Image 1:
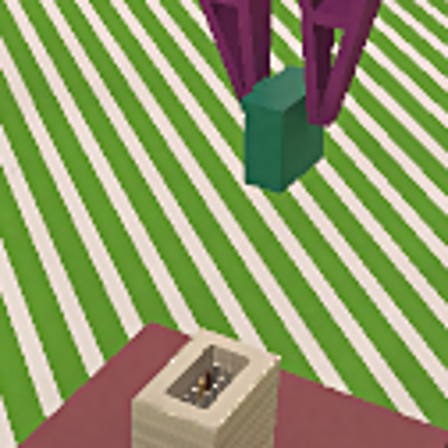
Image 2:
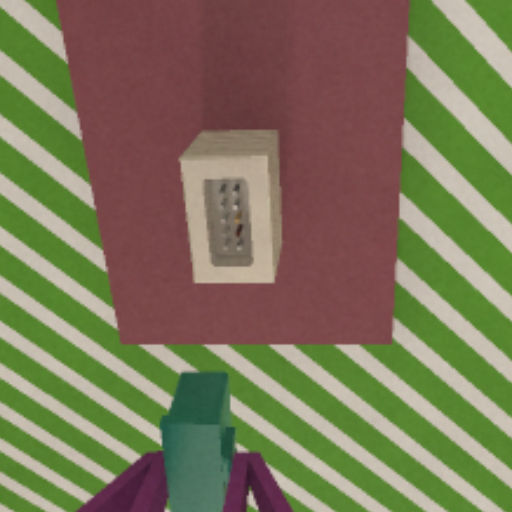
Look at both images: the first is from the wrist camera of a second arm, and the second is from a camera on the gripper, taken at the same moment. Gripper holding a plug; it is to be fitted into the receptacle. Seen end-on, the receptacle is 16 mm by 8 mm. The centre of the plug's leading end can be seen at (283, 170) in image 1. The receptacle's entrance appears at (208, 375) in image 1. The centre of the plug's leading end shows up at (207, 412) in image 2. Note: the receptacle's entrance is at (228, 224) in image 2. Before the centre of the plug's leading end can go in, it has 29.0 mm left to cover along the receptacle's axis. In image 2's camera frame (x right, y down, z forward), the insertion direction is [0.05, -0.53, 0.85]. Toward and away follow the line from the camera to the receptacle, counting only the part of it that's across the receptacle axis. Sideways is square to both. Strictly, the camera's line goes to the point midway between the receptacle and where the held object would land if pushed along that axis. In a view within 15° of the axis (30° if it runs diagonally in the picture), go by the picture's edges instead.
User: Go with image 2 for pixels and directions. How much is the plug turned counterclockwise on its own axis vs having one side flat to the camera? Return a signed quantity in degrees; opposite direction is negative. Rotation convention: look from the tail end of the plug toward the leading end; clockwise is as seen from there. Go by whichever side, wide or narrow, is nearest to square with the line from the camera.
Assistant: 14.0
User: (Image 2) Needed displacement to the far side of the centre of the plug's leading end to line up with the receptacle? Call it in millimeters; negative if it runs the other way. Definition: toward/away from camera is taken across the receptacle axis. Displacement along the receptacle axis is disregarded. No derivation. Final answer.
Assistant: -20.0
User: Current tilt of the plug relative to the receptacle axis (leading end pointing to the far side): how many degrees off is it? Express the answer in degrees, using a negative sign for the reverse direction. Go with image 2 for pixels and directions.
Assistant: 1.0
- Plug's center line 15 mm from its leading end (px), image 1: (286, 89)
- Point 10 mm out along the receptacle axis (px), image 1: (211, 325)
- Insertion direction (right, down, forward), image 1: [-0.05, 0.91, 0.41]
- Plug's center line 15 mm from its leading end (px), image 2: (194, 472)
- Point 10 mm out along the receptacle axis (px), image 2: (220, 243)
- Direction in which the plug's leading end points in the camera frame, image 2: [0.01, -0.53, 0.85]
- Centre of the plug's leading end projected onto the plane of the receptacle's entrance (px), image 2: (232, 330)
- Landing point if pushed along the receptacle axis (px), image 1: (272, 315)
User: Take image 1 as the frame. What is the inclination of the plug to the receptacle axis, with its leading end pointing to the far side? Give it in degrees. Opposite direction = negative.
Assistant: -1.1
